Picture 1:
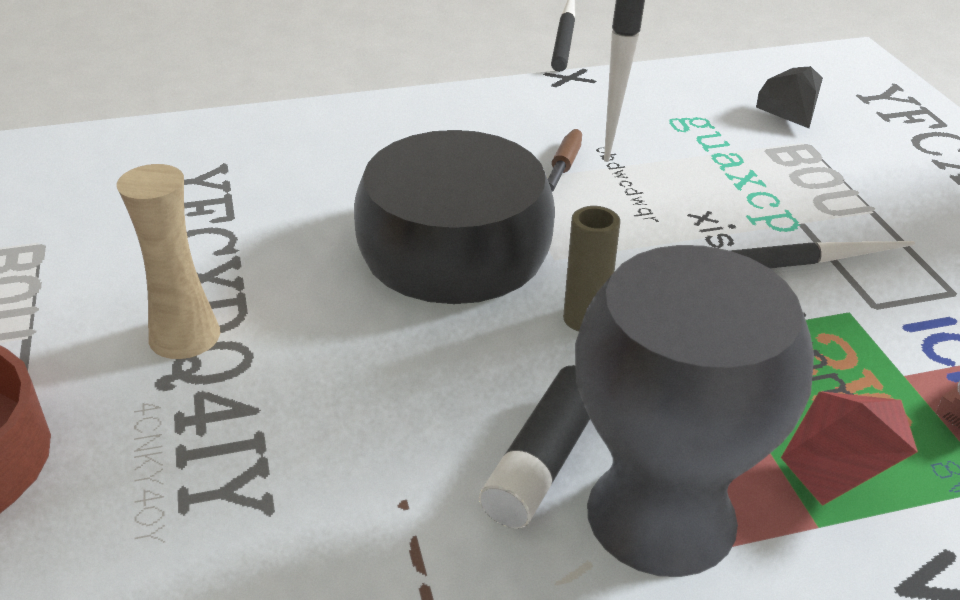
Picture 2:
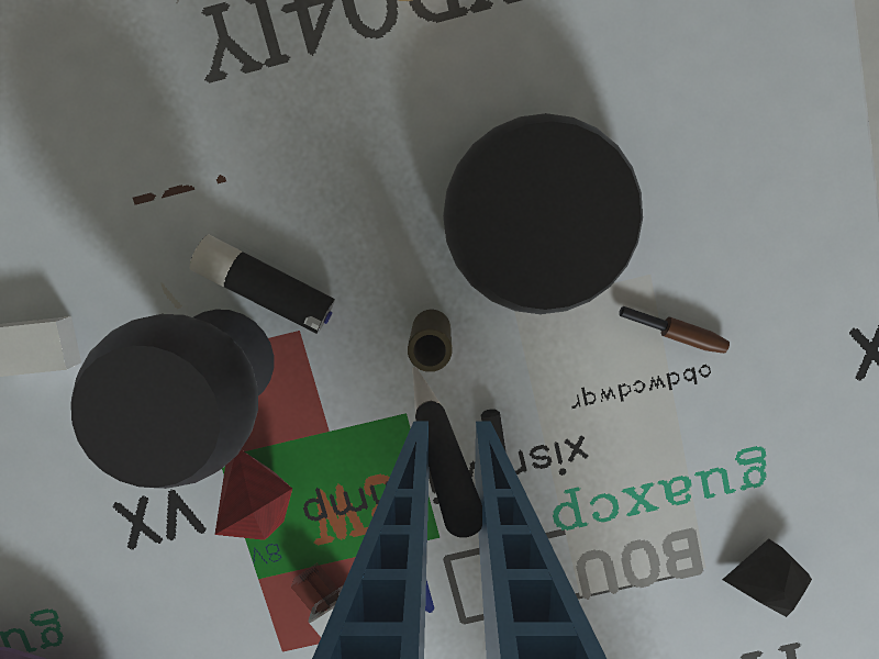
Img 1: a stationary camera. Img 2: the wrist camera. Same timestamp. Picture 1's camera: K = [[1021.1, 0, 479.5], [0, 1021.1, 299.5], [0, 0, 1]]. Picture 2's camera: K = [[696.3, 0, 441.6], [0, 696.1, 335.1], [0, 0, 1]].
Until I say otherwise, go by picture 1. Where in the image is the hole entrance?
(596, 218)

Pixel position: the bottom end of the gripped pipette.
(606, 160)

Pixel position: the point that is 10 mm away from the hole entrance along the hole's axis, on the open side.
(599, 189)

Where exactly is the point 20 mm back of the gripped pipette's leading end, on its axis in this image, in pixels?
(616, 91)

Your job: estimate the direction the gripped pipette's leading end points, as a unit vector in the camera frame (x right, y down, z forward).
[-0.08, 0.86, 0.51]

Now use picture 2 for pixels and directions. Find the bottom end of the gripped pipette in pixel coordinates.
(414, 369)

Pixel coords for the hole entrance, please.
(429, 350)

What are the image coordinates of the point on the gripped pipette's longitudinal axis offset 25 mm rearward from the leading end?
(425, 399)

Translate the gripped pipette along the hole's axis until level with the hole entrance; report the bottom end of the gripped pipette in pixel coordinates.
(417, 352)

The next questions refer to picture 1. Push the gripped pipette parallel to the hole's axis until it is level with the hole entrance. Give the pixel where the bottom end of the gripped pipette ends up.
(599, 226)

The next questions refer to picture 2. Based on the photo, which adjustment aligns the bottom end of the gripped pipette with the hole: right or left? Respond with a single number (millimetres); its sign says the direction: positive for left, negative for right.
-3.9

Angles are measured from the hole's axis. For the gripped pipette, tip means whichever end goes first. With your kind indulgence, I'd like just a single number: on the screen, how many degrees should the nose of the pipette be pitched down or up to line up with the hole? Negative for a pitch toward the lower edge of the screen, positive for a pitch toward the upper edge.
-4°

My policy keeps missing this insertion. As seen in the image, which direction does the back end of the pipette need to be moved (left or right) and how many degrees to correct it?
Left, 8 degrees

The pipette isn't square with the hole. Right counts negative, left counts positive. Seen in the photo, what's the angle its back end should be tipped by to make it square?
8°

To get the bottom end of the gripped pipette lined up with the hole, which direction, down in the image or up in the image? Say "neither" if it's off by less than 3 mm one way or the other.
neither
